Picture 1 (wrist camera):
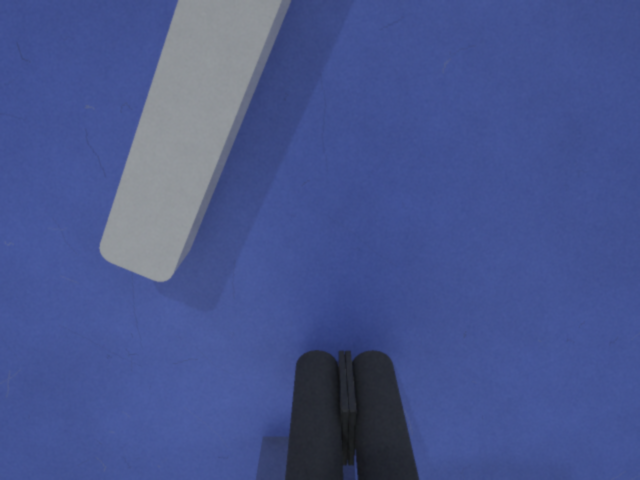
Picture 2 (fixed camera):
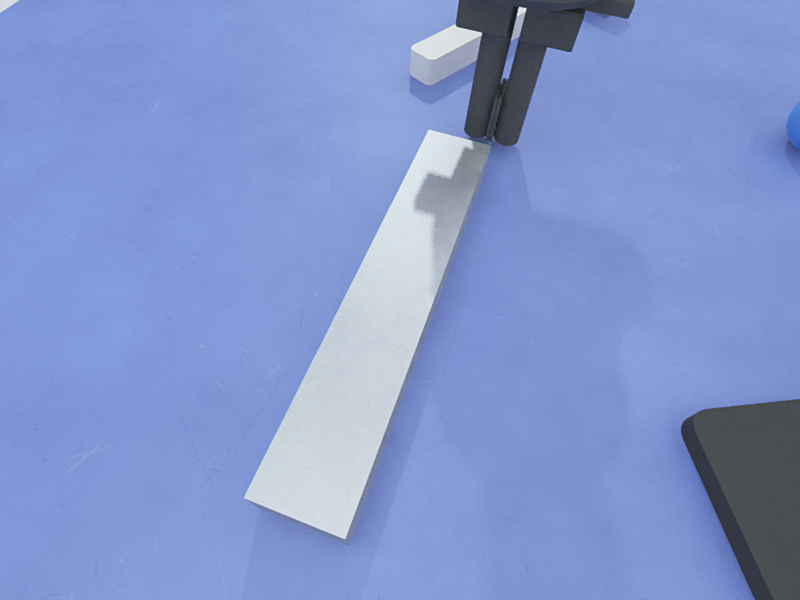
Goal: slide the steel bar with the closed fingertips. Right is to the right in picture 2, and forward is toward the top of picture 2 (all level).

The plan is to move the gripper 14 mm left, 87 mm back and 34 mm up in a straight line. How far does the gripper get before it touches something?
About 25 mm
